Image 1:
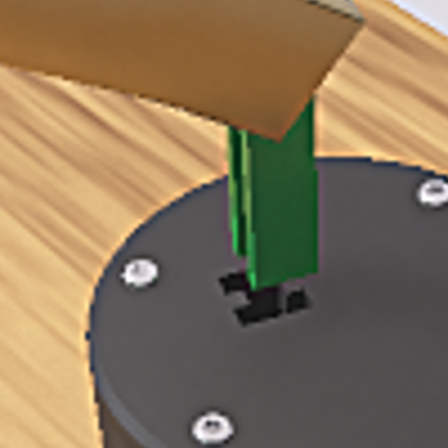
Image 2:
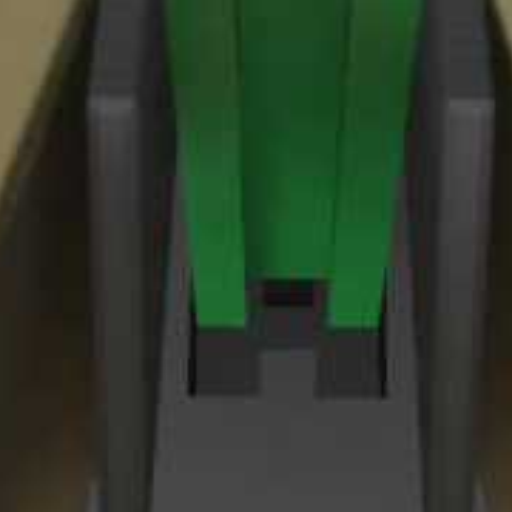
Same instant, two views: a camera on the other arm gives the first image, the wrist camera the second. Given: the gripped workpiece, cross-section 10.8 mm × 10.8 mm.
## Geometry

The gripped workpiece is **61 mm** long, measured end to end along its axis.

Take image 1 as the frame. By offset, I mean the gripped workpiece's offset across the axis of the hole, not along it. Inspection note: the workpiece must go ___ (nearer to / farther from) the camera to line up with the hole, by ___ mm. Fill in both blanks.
Nearer to, 0.7 mm
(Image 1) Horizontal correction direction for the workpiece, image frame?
left
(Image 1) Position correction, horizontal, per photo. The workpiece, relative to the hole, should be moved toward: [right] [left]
Left
